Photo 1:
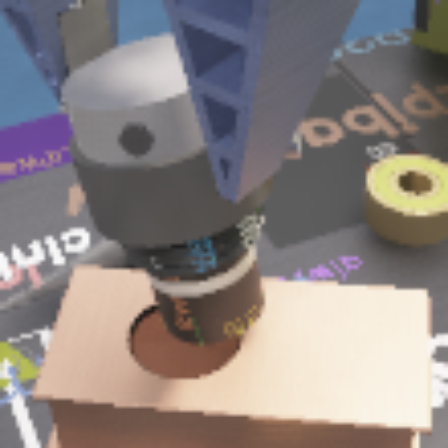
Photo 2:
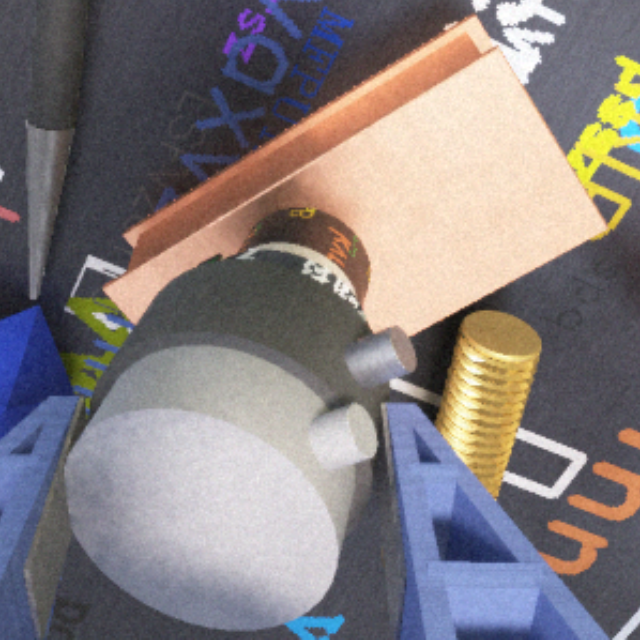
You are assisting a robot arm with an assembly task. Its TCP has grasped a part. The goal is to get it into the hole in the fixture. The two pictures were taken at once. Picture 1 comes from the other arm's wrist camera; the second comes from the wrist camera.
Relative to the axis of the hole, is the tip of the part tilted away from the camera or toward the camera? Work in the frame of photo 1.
toward

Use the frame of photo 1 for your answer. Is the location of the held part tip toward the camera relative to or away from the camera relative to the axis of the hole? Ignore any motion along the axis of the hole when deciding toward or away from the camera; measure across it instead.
away

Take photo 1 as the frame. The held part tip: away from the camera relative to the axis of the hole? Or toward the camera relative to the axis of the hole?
away

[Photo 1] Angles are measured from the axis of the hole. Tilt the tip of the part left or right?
Left
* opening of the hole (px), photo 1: (184, 335)
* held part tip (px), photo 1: (214, 311)
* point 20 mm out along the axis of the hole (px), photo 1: (180, 279)
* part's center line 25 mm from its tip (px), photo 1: (192, 232)
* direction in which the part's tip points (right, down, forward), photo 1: [0.24, 0.80, 0.55]
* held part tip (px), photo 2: (307, 262)
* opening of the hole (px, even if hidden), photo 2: (296, 291)
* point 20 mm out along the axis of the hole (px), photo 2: (296, 347)
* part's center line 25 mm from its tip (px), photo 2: (277, 332)
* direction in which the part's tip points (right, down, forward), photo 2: [0.23, -0.38, 0.89]
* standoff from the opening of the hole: 3.2 mm
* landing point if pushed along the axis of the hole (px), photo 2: (307, 254)
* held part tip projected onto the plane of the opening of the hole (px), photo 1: (214, 320)

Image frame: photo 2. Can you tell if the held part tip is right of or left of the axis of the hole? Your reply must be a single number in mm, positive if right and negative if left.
2.4

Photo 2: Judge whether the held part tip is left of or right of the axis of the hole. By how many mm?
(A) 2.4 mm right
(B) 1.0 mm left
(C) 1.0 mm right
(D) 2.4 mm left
A
